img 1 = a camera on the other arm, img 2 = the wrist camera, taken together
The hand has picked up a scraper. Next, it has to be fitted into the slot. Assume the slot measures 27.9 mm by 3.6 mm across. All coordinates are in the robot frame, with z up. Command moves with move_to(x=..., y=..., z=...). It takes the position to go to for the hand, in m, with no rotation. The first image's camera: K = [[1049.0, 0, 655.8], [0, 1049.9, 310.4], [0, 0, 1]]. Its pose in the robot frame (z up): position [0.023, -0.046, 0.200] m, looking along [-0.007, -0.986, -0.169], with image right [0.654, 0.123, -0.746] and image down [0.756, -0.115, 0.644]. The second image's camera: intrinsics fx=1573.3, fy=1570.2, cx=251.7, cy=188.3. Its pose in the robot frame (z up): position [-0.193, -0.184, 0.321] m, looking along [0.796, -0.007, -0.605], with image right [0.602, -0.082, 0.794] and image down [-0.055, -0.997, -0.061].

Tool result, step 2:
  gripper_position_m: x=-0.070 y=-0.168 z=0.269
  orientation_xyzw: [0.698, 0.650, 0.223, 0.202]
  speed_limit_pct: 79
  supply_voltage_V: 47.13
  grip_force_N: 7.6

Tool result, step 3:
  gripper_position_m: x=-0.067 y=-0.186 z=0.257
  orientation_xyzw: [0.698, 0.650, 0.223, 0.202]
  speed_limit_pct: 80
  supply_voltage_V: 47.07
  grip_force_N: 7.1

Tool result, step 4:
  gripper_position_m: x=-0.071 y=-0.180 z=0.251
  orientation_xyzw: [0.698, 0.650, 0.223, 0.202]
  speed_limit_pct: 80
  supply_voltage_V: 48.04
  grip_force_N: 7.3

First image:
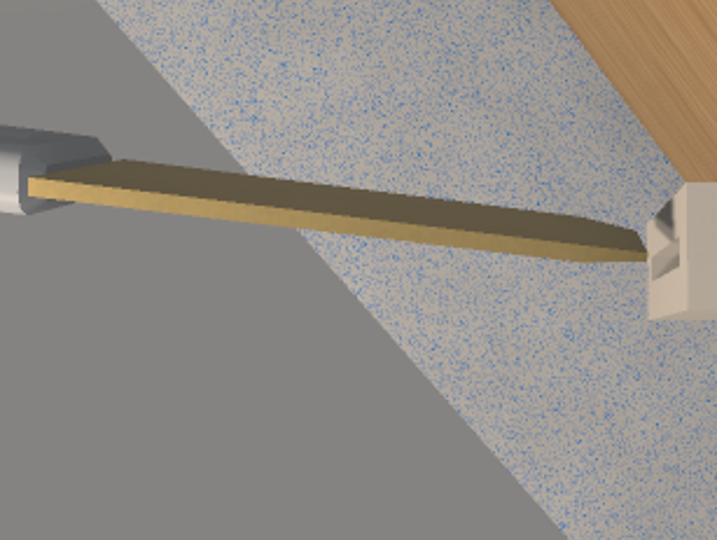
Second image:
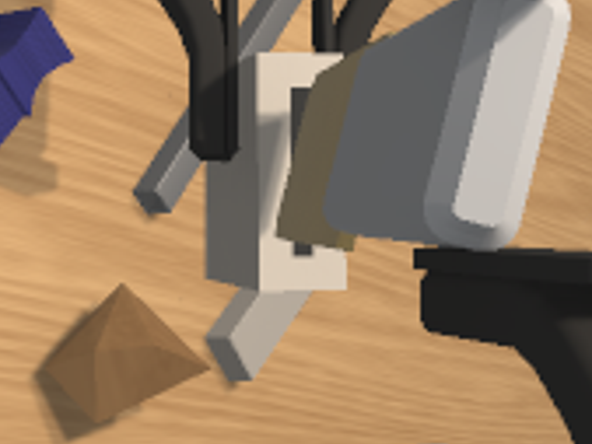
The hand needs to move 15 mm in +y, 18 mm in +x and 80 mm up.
move_to(x=-0.053, y=-0.165, z=0.331)

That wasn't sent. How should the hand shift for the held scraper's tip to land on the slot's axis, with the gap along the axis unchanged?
move_to(x=-0.070, y=-0.182, z=0.252)
